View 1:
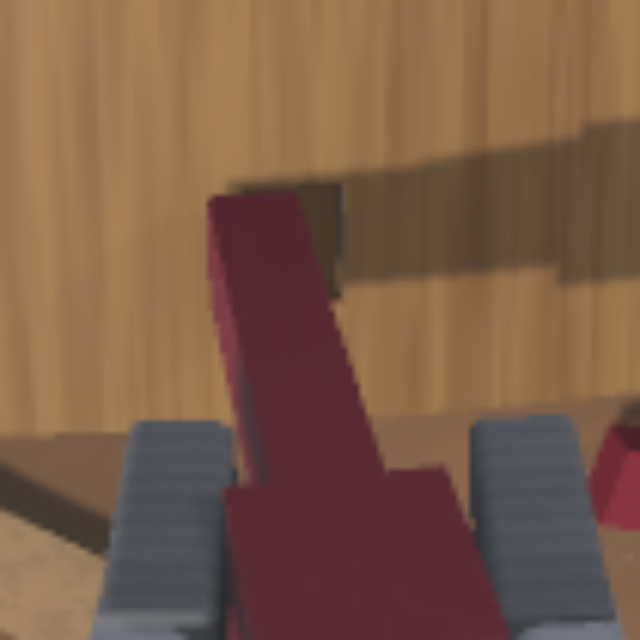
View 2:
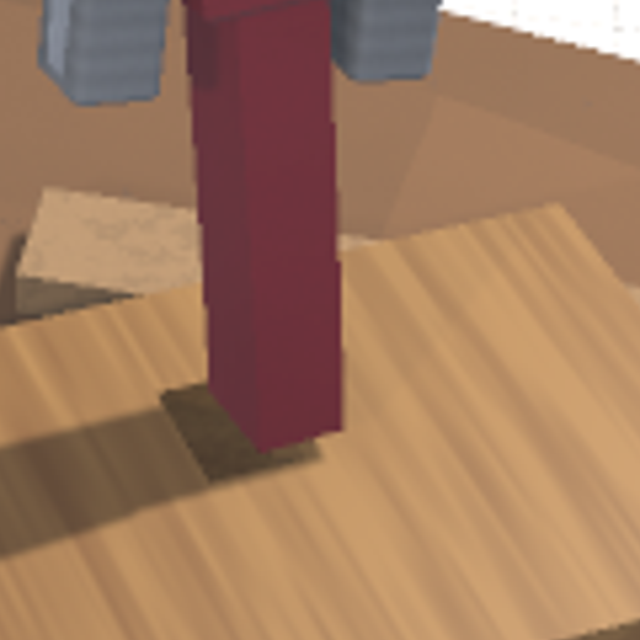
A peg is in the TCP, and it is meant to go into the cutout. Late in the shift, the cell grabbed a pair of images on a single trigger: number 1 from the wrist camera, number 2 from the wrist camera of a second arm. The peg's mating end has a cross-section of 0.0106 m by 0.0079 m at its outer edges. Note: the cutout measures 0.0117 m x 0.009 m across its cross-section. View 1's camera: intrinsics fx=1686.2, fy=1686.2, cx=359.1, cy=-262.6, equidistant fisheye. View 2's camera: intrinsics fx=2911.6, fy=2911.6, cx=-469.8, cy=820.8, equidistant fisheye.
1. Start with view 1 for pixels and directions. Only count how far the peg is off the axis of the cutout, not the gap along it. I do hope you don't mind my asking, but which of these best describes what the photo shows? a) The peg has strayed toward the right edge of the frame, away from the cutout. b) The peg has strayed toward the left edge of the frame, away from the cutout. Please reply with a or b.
b
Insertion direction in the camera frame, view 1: [-0.15, -0.07, 0.99]
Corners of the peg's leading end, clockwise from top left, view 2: (209, 391), (291, 369), (344, 430), (260, 453)
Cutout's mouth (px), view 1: (293, 245)
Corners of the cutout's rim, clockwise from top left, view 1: (241, 187), (342, 182), (343, 301), (244, 307)
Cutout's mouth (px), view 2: (230, 425)
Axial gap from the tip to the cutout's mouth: 1.3 mm
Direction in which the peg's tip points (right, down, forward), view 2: [0.18, 0.75, 0.64]
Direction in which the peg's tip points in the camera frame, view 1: [-0.19, -0.26, 0.95]
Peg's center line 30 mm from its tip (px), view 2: (260, 96)

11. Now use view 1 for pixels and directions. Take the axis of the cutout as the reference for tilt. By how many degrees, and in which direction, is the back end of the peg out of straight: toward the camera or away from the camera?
11.1°, away from the camera

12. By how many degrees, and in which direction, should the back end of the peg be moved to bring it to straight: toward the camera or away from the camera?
11.1°, toward the camera
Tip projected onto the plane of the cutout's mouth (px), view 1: (250, 239)

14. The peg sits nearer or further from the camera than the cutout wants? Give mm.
Nearer, 1.7 mm.

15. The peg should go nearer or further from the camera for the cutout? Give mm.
Further, 1.7 mm.
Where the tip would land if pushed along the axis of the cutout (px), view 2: (275, 421)
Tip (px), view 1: (252, 244)
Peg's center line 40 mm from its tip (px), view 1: (330, 541)
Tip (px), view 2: (276, 410)
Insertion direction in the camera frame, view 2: [0.10, 0.63, 0.77]
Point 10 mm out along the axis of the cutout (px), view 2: (238, 337)
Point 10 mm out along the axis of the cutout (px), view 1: (307, 287)

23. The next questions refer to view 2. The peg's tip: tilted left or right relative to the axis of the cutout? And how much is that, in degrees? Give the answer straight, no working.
Right, 6.9°
